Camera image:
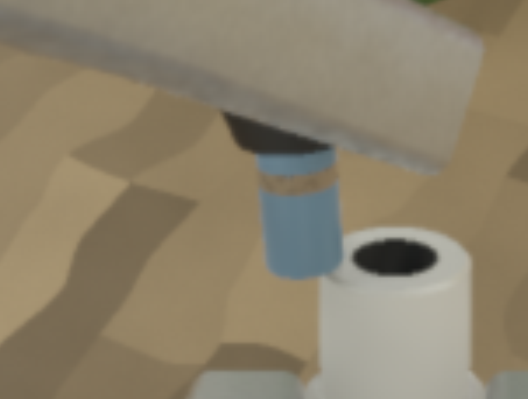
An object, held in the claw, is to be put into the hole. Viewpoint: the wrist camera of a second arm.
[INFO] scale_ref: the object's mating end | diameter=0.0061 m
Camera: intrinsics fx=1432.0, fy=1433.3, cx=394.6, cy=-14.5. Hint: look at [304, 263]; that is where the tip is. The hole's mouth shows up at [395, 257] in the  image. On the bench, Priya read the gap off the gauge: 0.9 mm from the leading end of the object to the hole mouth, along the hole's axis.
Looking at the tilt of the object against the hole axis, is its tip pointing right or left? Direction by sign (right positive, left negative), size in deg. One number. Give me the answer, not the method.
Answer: 3
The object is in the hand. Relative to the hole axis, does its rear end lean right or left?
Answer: left
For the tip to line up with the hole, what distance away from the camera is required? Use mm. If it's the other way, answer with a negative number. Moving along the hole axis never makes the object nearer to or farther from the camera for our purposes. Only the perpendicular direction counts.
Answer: 3
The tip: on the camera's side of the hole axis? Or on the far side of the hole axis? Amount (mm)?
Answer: camera's side, 3 mm
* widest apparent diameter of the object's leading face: 79 px
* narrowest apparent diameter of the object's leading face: 33 px
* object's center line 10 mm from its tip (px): [295, 141]
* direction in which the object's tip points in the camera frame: [0.06, 0.97, 0.24]
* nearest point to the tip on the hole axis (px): [395, 246]
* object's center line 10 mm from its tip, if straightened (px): [302, 142]
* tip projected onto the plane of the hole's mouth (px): [305, 273]
